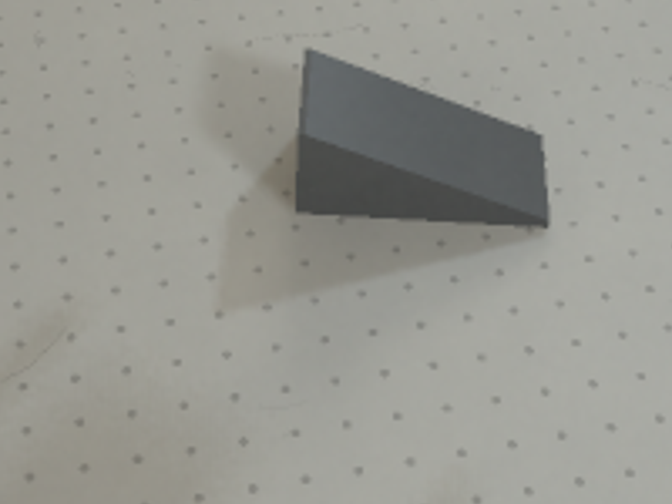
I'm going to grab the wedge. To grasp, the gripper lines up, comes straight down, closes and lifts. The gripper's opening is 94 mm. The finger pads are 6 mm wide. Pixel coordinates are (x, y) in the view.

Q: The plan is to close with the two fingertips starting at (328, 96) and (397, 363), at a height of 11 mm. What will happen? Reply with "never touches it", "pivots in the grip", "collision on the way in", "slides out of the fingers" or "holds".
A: holds
